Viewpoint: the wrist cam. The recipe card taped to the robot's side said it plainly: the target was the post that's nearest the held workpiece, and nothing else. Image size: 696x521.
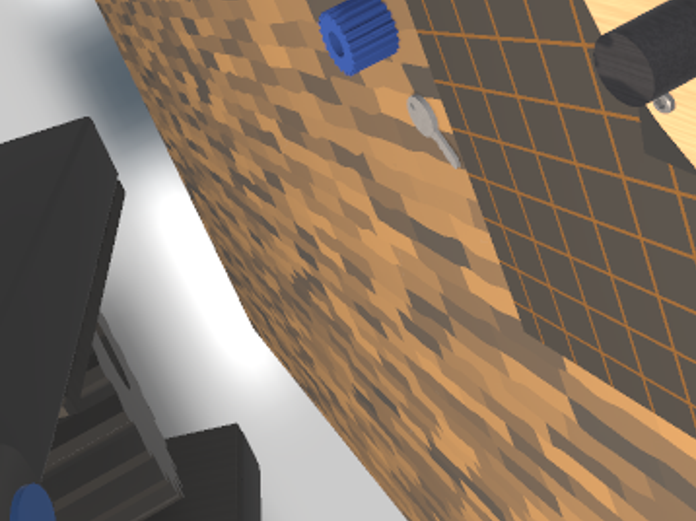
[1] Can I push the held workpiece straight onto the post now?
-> Not yet. Shift the held workpiece 1 mm toward the top of the picture. Then guide it straight on.
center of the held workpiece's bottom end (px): (109, 349)
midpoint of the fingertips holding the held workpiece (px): (100, 338)
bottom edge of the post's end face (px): (643, 105)
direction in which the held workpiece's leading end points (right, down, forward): [0.88, -0.46, 0.10]
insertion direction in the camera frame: [0.88, -0.46, 0.12]
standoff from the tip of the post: 75 mm
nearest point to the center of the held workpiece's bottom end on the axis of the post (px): (107, 345)
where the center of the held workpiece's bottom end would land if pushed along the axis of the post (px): (622, 74)
